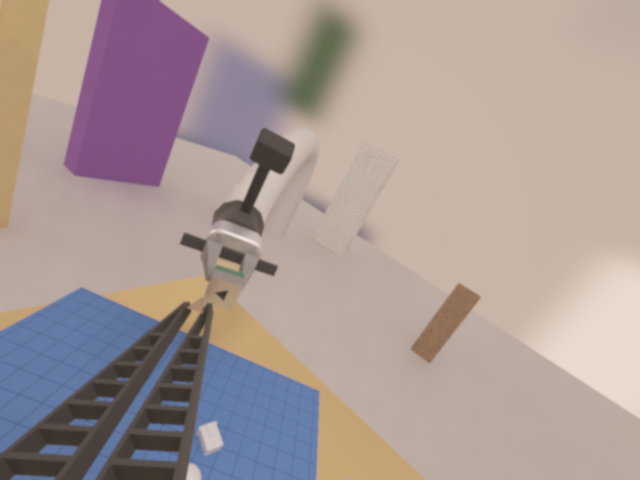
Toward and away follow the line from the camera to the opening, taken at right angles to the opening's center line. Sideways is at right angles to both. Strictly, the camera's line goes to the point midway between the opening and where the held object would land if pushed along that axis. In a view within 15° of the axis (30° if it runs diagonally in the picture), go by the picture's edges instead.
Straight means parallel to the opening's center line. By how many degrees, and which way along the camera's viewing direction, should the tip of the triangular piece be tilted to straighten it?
29° toward the camera
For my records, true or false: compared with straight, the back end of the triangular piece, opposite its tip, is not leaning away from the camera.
True
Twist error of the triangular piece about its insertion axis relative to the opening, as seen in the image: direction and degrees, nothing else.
counterclockwise 27°
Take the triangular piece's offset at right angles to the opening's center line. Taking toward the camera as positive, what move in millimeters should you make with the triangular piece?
6 mm
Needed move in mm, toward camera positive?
6 mm
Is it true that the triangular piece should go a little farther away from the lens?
No
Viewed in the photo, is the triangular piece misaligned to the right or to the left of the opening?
Left
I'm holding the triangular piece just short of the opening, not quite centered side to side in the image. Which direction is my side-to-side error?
Leftward.
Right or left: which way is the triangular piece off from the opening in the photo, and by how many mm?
Left, 12 mm
